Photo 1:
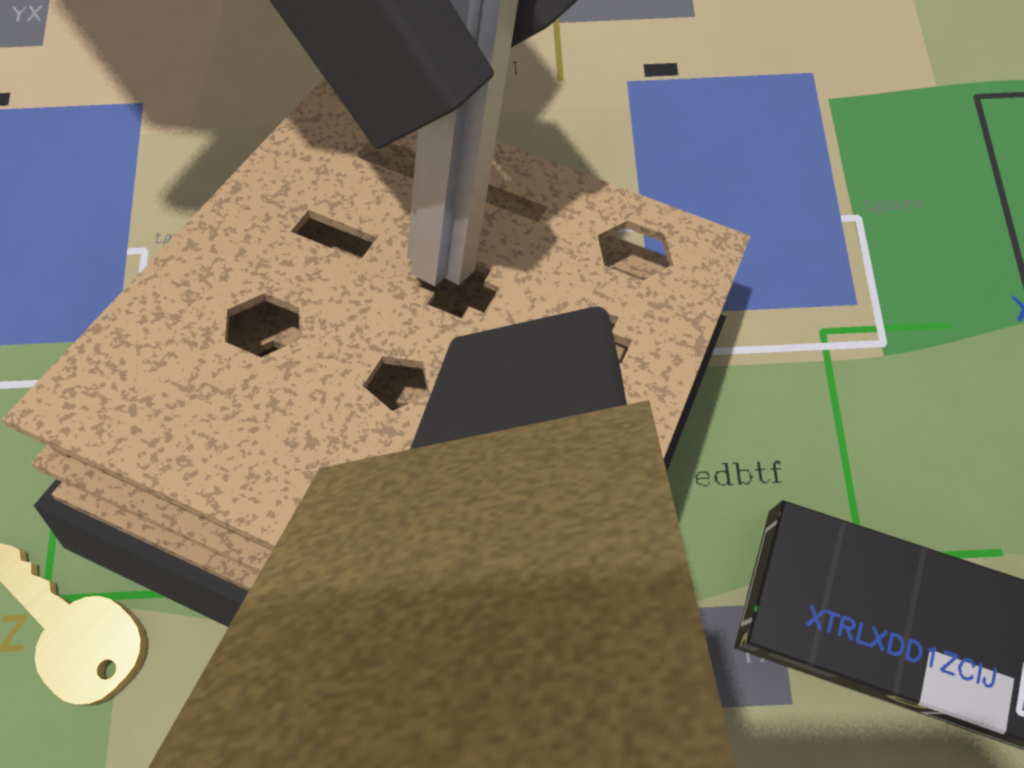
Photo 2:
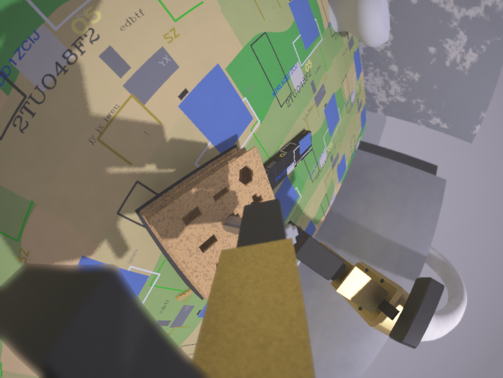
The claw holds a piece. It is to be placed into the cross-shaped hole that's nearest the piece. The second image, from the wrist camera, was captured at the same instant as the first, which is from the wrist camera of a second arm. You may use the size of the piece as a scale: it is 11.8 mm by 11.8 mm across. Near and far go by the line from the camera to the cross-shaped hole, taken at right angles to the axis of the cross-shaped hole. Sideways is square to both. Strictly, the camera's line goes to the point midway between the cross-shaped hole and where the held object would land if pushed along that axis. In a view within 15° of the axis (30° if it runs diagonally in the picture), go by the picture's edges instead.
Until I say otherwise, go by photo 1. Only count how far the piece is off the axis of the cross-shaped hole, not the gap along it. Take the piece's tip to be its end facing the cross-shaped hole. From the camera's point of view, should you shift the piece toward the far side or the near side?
The near side
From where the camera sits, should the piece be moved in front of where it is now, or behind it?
in front
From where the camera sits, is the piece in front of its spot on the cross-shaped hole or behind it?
behind
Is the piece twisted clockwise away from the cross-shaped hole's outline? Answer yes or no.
Yes
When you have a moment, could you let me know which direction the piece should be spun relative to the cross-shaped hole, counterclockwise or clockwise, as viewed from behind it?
Counterclockwise
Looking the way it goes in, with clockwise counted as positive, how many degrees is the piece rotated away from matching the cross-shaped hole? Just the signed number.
+8.6
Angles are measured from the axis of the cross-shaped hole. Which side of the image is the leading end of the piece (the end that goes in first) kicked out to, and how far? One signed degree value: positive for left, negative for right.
3.0°
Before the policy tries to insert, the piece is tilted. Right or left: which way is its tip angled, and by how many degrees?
Left, 3.0 degrees
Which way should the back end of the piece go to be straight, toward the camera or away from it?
Toward the camera, by 7.9°.
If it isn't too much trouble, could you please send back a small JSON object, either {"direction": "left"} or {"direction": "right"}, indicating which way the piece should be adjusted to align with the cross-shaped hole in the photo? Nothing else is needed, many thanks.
{"direction": "right"}
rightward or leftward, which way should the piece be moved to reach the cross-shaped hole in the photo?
rightward
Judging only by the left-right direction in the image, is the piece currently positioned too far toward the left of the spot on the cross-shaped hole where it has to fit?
Yes
